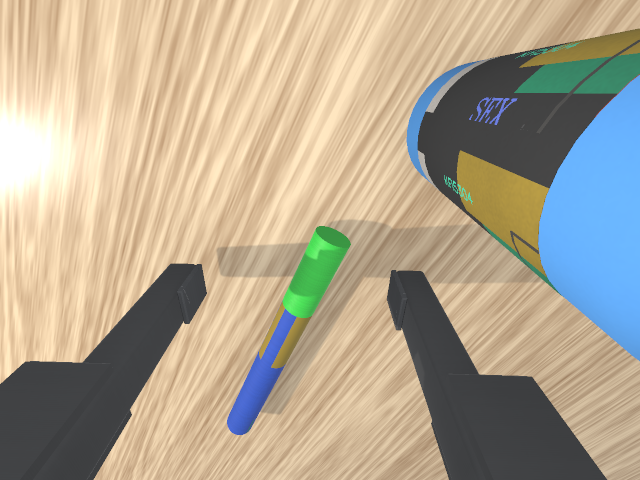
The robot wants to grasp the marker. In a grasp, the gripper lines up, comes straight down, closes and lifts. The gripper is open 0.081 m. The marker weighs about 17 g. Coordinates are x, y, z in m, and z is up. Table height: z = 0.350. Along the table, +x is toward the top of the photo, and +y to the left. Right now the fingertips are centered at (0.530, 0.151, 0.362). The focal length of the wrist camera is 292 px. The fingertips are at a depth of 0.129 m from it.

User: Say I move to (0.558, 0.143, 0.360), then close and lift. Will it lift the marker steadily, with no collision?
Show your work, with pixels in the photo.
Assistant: Open fingertips: (214, 219) and (413, 225)
Their height above the table: 0.010 m
Way in: clear.
The fingers overlap it by 0.007 m from their tips.
They meet a corner or a slope.
That's too steep for friction to hold.
Answer: No

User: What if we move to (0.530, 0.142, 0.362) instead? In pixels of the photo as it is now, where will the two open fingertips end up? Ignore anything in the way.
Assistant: (224, 279) and (408, 284)

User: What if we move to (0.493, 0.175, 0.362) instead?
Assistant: (168, 340) and (330, 345)
